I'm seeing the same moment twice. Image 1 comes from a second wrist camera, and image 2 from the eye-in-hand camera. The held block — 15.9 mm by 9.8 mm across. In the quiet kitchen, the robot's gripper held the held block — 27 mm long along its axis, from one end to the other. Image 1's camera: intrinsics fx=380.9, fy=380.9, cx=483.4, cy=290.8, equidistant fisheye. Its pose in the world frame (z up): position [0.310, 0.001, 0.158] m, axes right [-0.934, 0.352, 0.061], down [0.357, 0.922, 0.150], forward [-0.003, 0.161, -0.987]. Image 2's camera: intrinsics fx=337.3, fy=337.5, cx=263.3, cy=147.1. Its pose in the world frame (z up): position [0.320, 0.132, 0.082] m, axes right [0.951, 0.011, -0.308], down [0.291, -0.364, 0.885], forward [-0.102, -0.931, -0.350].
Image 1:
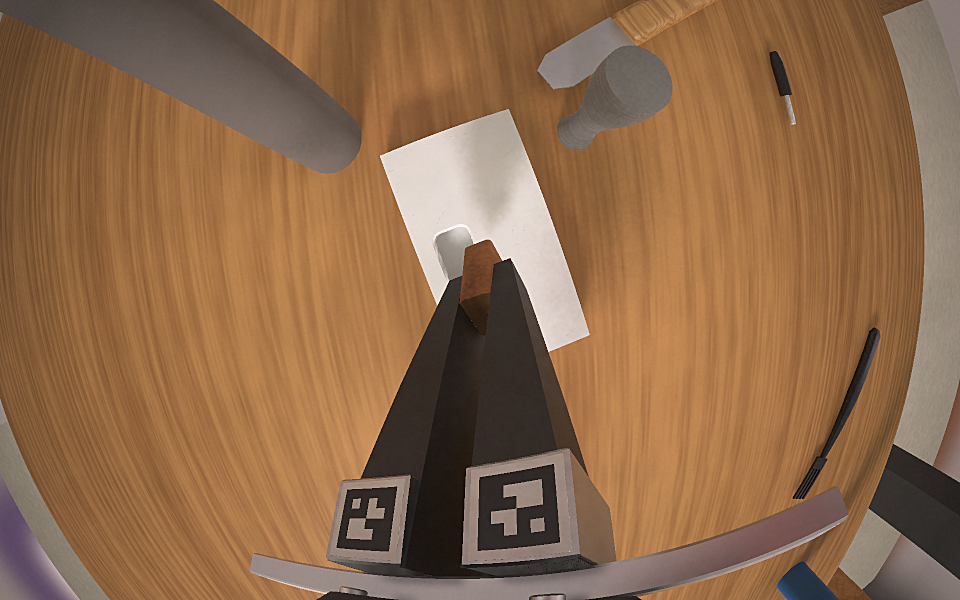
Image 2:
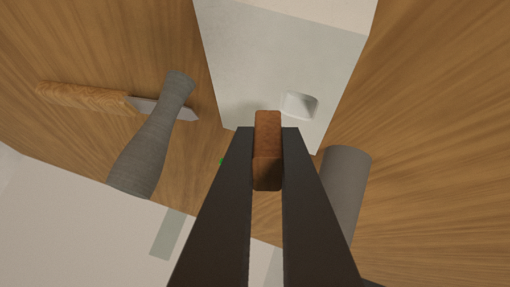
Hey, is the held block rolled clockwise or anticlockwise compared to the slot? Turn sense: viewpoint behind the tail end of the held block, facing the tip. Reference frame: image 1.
Anticlockwise

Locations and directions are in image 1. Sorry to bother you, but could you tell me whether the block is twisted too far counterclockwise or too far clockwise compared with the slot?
Counterclockwise

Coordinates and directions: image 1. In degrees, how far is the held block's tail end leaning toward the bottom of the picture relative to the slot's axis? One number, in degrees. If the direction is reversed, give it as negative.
32

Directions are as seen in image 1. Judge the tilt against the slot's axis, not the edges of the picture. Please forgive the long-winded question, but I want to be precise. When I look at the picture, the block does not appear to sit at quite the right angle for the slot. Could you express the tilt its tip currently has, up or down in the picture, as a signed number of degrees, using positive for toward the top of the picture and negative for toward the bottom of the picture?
+32°

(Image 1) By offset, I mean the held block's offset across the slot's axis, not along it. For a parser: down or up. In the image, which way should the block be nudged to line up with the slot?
up

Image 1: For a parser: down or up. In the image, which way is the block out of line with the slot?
down
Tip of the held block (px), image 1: (486, 260)
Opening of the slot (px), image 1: (458, 254)
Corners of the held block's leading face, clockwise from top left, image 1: (463, 248), (489, 237), (509, 272), (483, 281)
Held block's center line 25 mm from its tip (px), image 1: (485, 311)
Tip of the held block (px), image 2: (267, 126)
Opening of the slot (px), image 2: (298, 106)
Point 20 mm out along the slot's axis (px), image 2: (284, 149)
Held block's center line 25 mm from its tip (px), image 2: (267, 172)
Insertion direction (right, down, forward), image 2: [0.31, -0.88, 0.35]
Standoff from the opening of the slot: 15 mm
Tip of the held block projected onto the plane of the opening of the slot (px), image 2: (279, 95)
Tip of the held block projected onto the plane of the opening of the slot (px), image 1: (484, 257)

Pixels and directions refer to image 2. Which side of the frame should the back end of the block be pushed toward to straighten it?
Left
